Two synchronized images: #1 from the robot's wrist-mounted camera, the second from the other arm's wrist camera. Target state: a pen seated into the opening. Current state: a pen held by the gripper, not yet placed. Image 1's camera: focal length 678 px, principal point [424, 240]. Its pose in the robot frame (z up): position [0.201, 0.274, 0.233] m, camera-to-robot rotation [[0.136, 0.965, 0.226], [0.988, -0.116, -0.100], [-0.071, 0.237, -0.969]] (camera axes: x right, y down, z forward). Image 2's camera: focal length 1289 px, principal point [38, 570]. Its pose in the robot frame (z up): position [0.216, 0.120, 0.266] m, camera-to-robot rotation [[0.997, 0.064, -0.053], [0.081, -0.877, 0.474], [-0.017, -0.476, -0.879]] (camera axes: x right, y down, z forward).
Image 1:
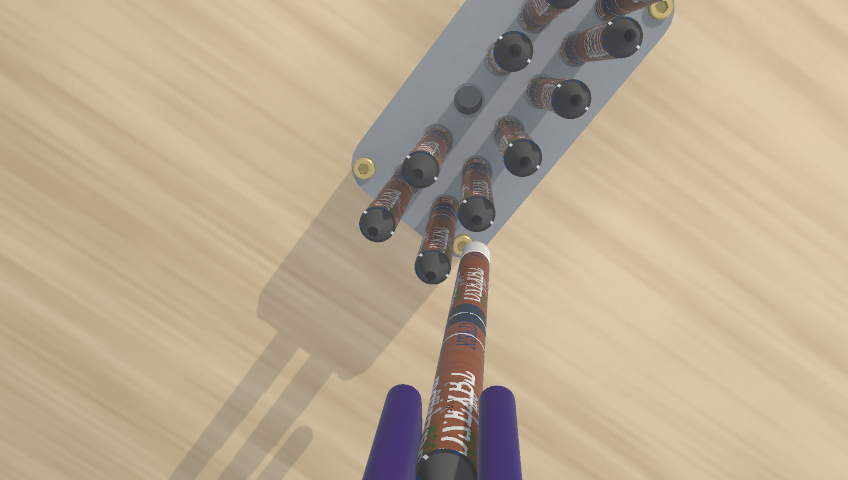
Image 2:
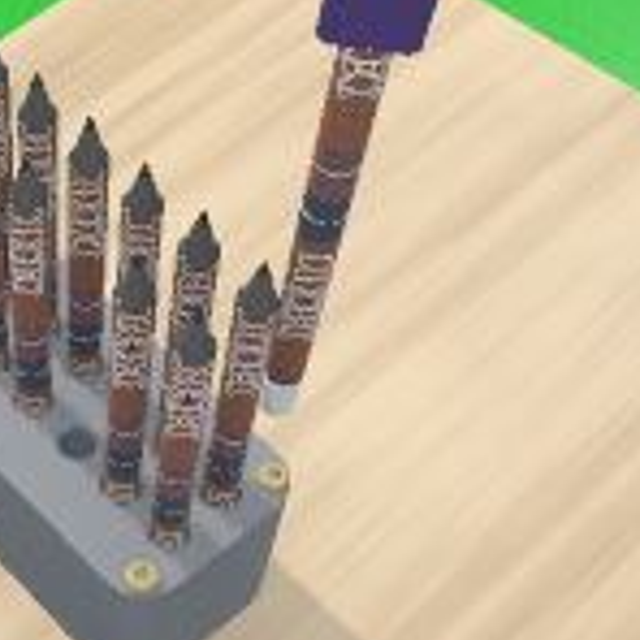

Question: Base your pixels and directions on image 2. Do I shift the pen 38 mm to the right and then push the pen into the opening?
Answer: Not yet. That move goes the wrong way. Swing the pen's tail end 2.2° away from the viewer, pivoting on its leading end. Shift the pen 38 mm to the left. Then slide it straight in.
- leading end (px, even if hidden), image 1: [475, 254]
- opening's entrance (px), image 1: [468, 100]
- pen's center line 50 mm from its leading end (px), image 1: [466, 322]
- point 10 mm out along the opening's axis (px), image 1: [467, 101]
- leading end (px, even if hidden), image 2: [276, 403]
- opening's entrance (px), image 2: [76, 442]
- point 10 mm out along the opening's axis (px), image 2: [77, 414]
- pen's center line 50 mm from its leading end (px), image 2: [320, 225]
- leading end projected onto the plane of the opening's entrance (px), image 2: [261, 462]
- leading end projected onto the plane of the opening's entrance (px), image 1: [475, 235]

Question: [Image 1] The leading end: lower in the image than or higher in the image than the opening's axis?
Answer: lower

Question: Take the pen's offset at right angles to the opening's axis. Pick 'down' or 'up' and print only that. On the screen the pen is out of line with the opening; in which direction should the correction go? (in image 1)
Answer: up
